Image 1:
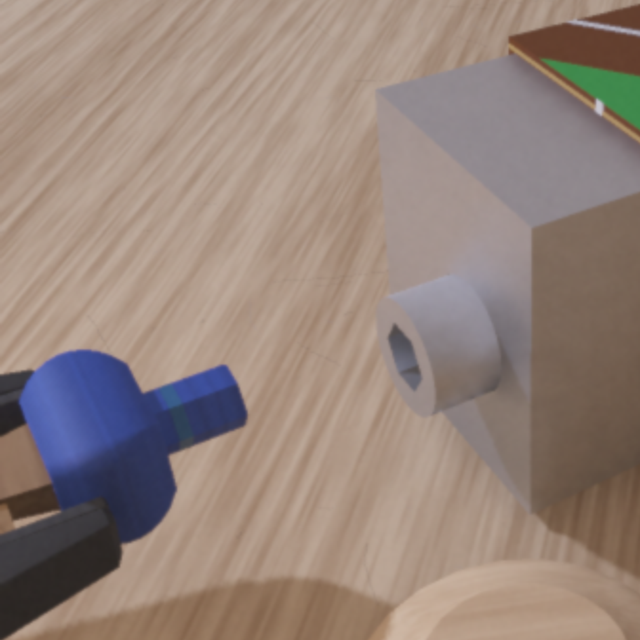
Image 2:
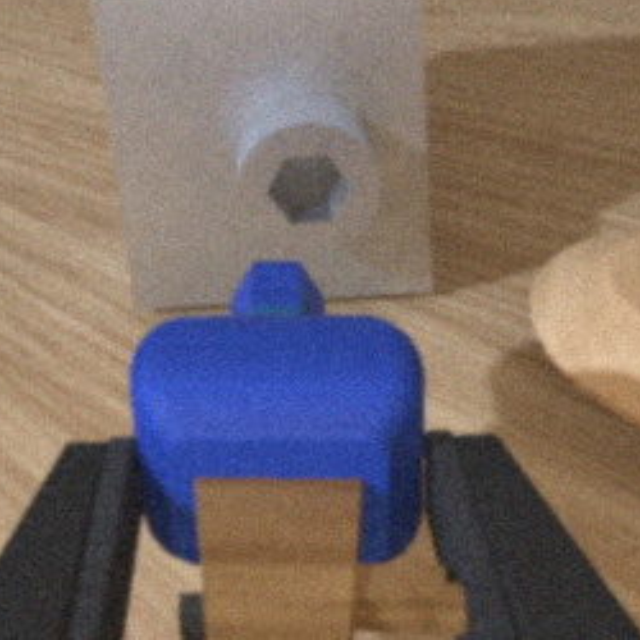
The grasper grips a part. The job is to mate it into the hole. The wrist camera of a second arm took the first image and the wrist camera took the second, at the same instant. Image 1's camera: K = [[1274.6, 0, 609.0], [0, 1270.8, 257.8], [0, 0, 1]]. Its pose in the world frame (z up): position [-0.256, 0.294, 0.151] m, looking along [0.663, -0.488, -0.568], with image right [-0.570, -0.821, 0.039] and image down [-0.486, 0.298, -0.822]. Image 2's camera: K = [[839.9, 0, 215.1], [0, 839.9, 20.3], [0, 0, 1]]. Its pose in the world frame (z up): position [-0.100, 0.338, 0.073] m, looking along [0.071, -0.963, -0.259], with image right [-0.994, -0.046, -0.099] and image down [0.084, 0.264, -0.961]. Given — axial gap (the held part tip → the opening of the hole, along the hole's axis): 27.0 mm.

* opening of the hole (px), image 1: [404, 357]
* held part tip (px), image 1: [236, 394]
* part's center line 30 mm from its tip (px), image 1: [41, 467]
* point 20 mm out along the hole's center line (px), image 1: [291, 399]
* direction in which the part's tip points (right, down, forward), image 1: [0.84, -0.31, 0.45]
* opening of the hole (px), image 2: [308, 189]
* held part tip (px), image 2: [277, 293]
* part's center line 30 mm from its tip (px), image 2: [278, 509]
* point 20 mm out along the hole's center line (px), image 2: [318, 262]
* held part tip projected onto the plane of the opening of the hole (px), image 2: [273, 189]
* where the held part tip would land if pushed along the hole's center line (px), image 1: [390, 338]
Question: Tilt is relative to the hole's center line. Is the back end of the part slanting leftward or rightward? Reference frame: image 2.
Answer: It slants leftward.
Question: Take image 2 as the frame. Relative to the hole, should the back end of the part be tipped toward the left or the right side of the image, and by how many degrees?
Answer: Toward the right side, 1.5 degrees
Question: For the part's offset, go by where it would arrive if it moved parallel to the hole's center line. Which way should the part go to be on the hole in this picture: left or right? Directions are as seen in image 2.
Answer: right
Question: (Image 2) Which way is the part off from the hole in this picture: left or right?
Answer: left
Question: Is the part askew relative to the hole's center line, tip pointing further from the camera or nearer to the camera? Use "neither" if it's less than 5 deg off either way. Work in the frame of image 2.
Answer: neither
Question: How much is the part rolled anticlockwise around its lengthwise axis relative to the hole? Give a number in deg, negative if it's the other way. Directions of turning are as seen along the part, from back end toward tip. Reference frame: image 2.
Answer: -2.4
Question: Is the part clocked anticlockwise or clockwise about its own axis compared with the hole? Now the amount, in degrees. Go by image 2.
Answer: clockwise, 2.4 deg
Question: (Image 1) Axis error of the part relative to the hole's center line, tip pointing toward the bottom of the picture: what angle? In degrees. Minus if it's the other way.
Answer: -0.5
